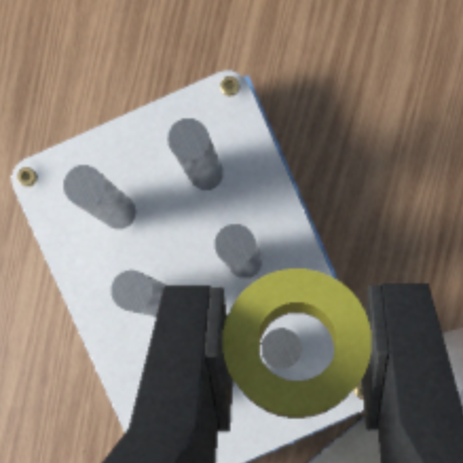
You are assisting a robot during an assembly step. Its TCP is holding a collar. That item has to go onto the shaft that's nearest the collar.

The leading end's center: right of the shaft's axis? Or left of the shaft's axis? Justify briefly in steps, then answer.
Leading end at (296, 349), shaft at (281, 348)
Gap along the axis ≈ 55.3 mm
Pushed straight on, it lands at (297, 348)
Its miss has a component of 15.6 px right
Scale that way ≈ 3.82 px/mm
Offset = 15.6 / 3.82 = 4.1 mm
Answer: Right

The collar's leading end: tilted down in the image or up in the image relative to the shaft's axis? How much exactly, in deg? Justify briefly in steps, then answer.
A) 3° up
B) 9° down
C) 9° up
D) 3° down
Leading end at (296, 349)
10 mm back along its center line: (297, 339)
If it were straight, that would be at (296, 349)
The difference has a component of 9.8 px up in the image
At about 6.03 px/mm, that's 9.8 / 6.03 = 1.6 mm
Its rear end leans asin(1.6 / 10) = 9° that way, so its leading end points down in the image
Answer: B

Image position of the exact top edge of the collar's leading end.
(296, 282)

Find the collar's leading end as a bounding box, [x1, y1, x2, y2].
[227, 282, 365, 418]

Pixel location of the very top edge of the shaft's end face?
(281, 327)

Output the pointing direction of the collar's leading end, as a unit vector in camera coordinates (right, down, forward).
[-0.01, 0.12, 0.99]

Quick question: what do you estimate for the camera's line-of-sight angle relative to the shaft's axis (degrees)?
1°

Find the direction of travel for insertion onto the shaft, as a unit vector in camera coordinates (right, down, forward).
[-0.01, -0.04, 1.00]
